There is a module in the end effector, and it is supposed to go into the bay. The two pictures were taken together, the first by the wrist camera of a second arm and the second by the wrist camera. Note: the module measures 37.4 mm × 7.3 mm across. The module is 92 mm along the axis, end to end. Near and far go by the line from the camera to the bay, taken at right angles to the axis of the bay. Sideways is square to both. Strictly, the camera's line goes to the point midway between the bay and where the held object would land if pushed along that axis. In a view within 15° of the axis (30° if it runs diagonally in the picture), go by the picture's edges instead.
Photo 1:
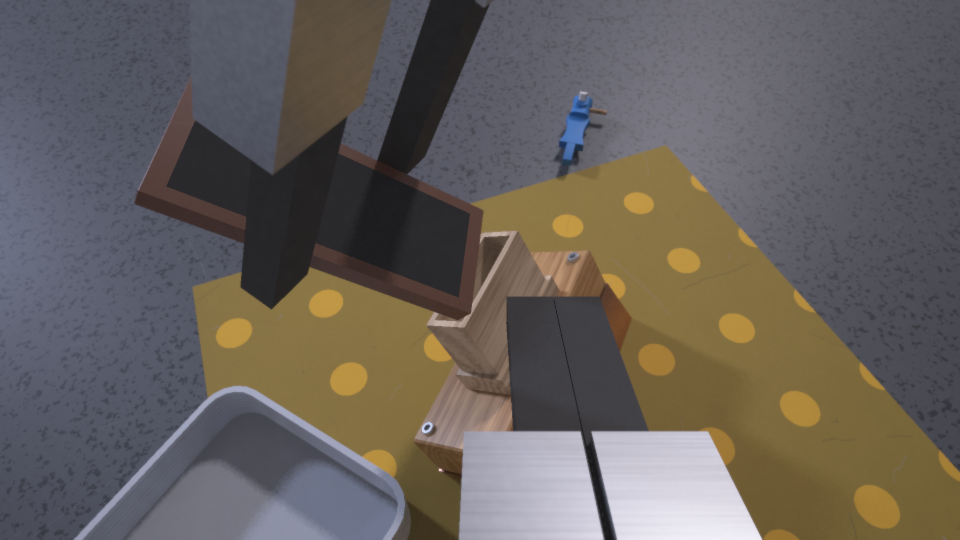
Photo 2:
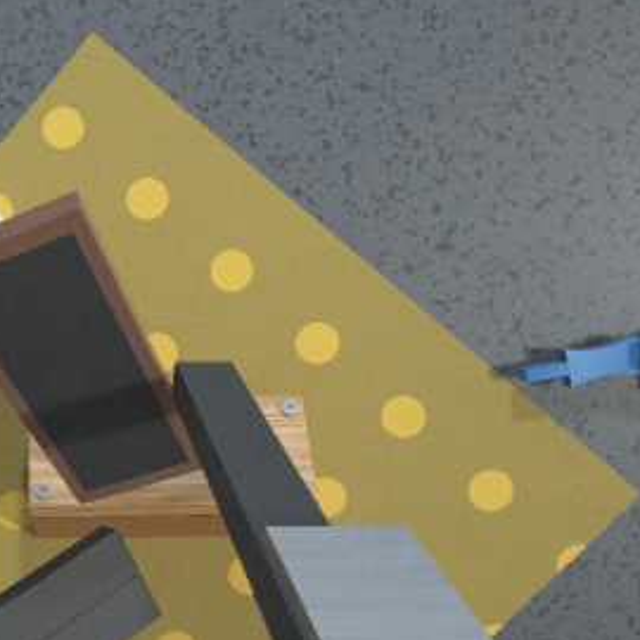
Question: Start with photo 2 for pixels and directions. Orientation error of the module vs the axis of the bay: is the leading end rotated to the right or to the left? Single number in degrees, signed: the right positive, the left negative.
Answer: 20

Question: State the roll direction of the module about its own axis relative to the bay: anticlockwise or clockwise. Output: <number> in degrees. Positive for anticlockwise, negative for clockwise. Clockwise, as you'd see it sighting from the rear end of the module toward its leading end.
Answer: 8

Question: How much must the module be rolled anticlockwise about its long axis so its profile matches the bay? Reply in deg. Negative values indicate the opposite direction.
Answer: -8

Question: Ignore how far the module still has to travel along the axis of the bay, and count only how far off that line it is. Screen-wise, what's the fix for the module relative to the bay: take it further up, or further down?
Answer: Take it further up on the screen.

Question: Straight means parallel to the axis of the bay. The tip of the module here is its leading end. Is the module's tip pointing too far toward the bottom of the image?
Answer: Yes

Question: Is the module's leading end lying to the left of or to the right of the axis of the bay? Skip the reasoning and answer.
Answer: left

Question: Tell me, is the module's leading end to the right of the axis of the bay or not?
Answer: no
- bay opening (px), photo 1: [473, 276]
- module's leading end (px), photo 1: [471, 263]
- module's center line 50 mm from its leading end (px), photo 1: [323, 202]
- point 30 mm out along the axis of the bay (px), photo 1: [433, 216]
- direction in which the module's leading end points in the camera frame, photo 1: [0.82, 0.34, 0.45]
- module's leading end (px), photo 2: [140, 476]
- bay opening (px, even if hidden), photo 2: [178, 432]
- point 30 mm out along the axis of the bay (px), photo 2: [188, 402]
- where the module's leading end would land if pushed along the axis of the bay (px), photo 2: [137, 492]
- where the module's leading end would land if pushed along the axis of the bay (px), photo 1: [499, 306]

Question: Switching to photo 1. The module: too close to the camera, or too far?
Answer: Too close

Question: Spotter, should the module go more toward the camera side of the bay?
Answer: No
